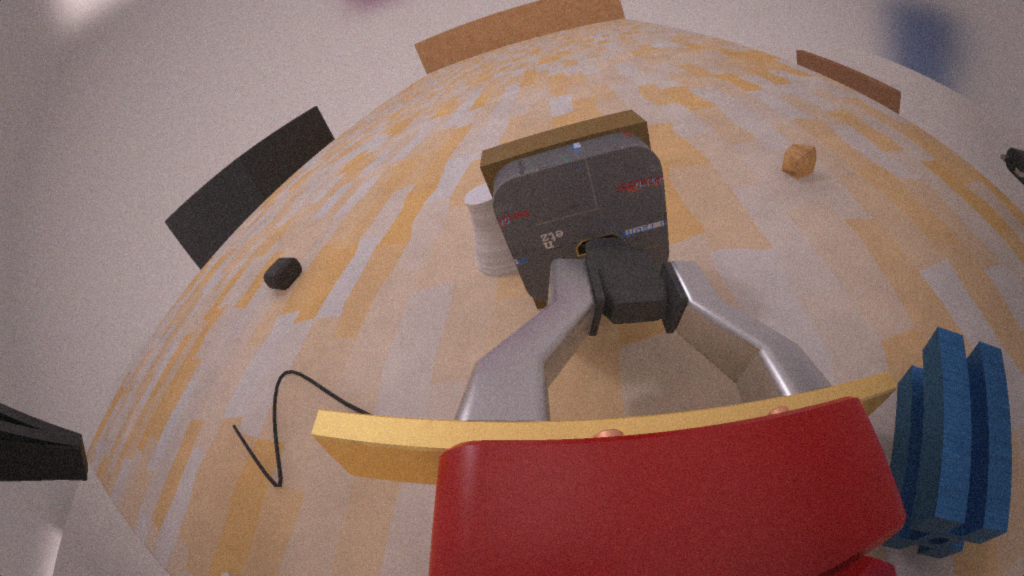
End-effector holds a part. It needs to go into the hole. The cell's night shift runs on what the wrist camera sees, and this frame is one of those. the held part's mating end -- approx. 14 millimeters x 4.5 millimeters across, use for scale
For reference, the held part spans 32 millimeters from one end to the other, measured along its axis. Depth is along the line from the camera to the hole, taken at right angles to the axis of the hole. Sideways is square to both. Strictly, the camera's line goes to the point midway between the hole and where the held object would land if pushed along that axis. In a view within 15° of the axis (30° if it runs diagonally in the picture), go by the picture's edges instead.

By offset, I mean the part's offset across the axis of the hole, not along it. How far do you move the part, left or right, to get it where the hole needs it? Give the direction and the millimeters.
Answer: 2.5 mm left

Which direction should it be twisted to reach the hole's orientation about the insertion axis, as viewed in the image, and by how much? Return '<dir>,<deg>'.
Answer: counterclockwise,18.2

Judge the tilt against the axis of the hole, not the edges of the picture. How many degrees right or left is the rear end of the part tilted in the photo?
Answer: 3.0° right.

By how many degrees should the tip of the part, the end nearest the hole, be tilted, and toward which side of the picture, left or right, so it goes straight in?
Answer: 3.0° to the right
